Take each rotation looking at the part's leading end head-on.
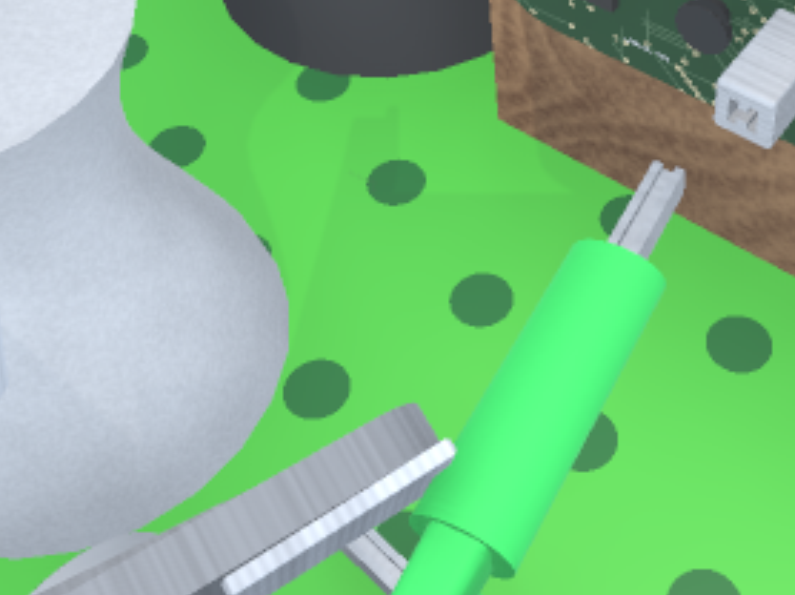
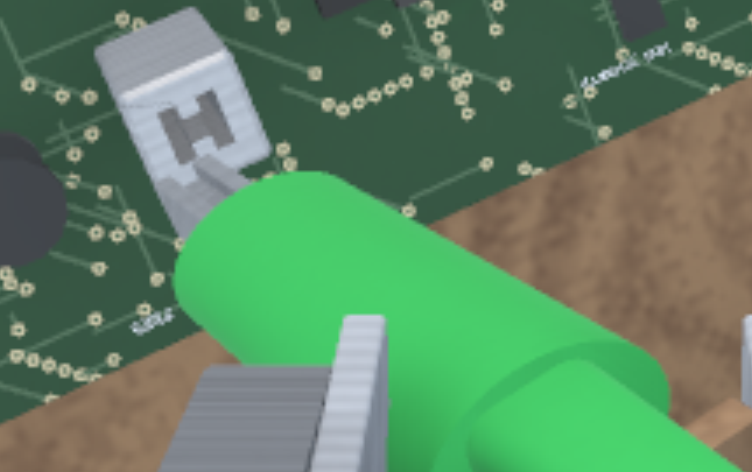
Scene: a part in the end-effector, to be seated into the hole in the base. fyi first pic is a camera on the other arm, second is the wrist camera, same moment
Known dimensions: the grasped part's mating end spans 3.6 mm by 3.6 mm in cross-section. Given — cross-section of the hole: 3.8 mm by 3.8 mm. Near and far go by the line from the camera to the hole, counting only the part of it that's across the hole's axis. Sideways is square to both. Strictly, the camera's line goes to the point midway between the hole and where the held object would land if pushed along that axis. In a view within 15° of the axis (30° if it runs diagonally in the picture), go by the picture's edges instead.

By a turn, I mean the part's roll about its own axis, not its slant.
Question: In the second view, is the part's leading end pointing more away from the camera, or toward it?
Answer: Away
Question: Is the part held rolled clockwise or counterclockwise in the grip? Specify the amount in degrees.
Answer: 24 degrees clockwise
